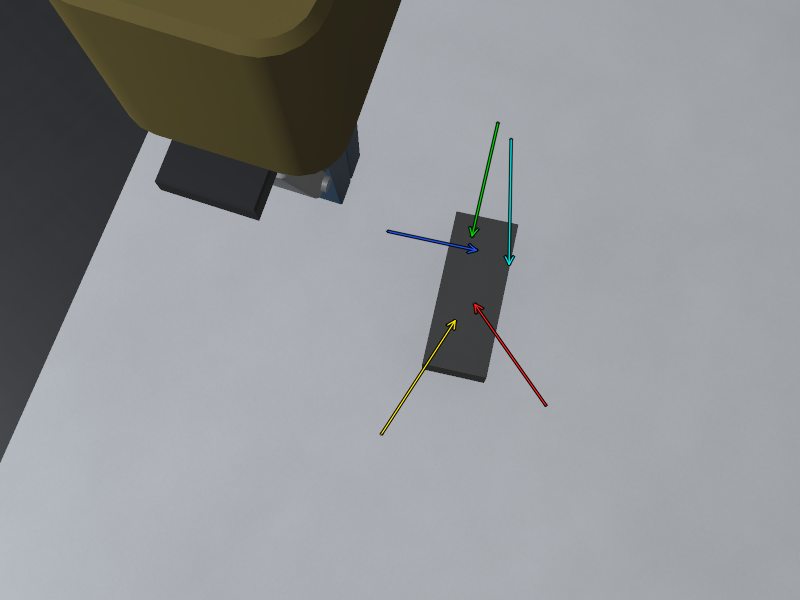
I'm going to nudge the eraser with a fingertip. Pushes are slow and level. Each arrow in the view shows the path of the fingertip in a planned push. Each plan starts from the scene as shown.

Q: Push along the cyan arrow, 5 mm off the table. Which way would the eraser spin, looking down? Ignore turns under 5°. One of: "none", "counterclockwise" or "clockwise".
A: clockwise

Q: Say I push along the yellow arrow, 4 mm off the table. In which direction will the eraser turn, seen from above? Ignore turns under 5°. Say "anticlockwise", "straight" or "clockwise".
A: straight

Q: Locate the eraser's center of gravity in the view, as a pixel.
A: [470, 296]

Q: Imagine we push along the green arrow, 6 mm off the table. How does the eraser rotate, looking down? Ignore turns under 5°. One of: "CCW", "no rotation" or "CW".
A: no rotation
